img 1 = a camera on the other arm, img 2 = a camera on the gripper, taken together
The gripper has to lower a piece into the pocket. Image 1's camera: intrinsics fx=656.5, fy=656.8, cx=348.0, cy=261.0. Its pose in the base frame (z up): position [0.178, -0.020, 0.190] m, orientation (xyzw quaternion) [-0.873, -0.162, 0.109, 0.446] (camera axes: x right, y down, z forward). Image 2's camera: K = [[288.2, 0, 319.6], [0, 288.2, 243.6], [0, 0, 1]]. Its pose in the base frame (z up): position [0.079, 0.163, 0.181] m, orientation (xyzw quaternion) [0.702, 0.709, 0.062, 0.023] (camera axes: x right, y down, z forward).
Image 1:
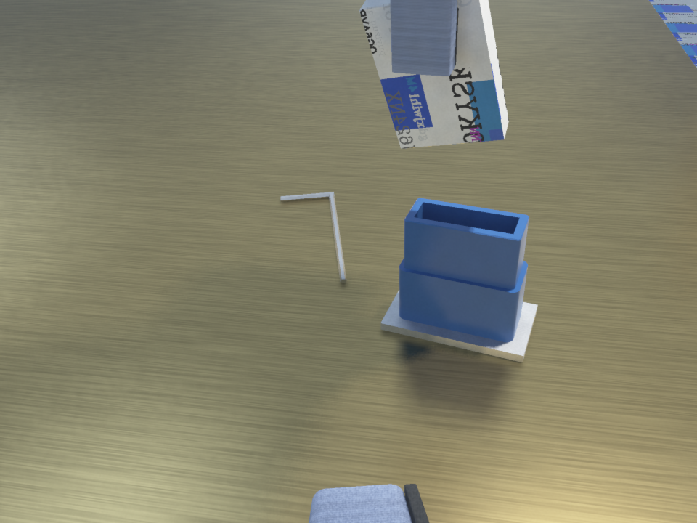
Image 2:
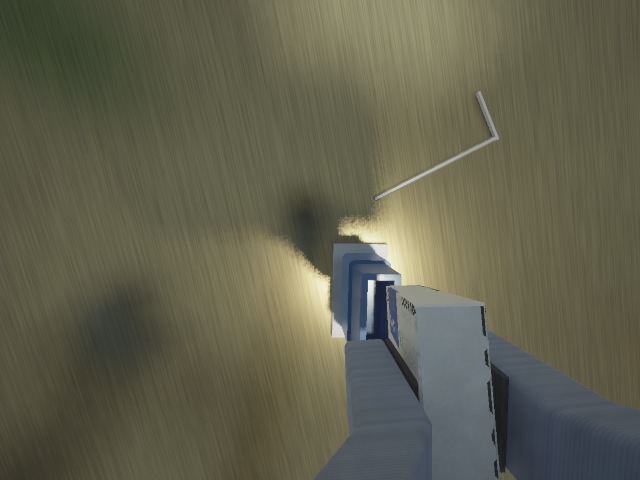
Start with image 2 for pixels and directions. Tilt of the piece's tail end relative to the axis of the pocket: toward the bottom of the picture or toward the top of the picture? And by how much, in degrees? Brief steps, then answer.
Leading end at (405, 340)
50 mm back along its center line: (450, 409)
If it were straight, that would be at (503, 467)
The difference has a component of 51.6 px toward the top of the picture
At about 5.14 px/mm, that's 51.6 / 5.14 = 10.0 mm
Its tail end leans asin(10.0 / 50) = 12° that way, so its leading end points toward the bottom of the picture
Final answer: 12 deg up
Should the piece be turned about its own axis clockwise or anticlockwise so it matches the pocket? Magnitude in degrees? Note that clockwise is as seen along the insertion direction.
3 deg clockwise
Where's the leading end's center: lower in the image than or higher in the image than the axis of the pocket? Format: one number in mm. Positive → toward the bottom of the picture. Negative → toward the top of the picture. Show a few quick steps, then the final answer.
Leading end at (405, 340), pocket at (379, 321)
Gap along the axis ≈ 33.7 mm
Pushed straight in, it lands at (380, 307)
Its miss has a component of 13.6 px toward the top of the picture
Scale that way ≈ 2.06 px/mm
Offset = 13.6 / 2.06 = 6.6 mm
Final answer: -6.6
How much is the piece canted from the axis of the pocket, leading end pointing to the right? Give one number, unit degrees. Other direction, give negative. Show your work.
Leading end at (405, 340)
50 mm back along its center line: (450, 409)
If it were straight, that would be at (503, 467)
The difference has a component of 51.0 px to the left
At about 5.46 px/mm, that's 51.0 / 5.46 = 9.3 mm
Its tail end leans asin(9.3 / 50) = 11° that way, so its leading end points to the right
Final answer: 11
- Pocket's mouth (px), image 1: (466, 217)
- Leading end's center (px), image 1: (454, 135)
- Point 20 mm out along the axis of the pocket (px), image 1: (469, 171)
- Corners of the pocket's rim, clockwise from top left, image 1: (423, 202), (519, 217), (513, 234), (413, 217)
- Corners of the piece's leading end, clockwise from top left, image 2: (386, 286), (417, 286), (425, 396), (393, 395)
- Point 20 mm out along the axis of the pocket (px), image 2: (392, 340)
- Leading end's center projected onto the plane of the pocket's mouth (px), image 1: (450, 214)
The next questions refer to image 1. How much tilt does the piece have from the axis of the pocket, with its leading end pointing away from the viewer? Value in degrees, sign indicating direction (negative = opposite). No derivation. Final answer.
8
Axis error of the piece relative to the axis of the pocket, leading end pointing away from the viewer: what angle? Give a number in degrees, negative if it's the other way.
8
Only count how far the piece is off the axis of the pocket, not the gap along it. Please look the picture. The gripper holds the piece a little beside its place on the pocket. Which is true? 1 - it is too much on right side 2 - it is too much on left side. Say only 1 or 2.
2
